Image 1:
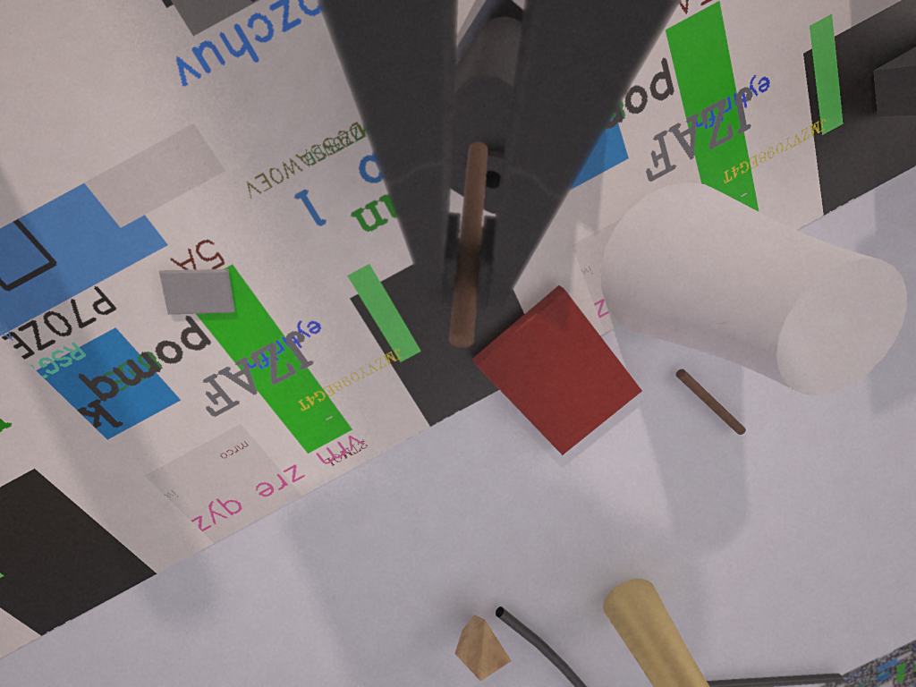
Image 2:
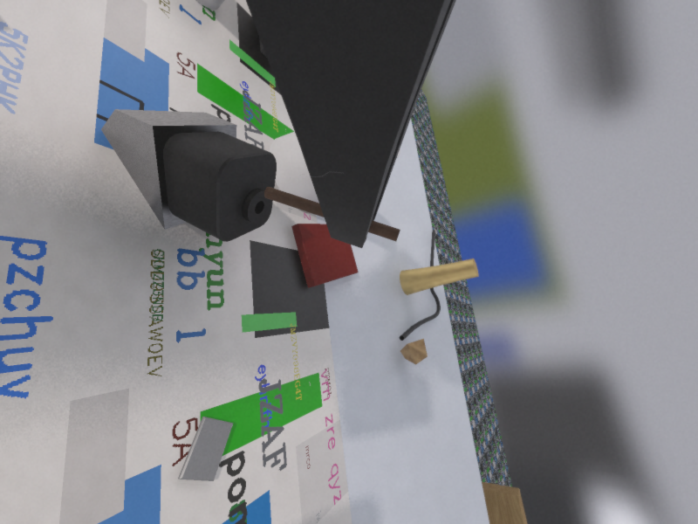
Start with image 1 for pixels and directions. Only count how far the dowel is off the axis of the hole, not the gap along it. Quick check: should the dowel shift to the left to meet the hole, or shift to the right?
It should shift to the right.
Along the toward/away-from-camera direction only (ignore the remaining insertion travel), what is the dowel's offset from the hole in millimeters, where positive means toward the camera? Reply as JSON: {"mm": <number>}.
{"mm": 18.2}
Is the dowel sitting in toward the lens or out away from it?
in
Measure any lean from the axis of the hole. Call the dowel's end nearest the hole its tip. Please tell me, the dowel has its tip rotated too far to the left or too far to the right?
Too far to the left.
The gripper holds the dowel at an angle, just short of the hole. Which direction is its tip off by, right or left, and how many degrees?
Left, 7 degrees
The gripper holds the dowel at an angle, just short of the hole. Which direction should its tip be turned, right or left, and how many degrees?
Right, 7 degrees
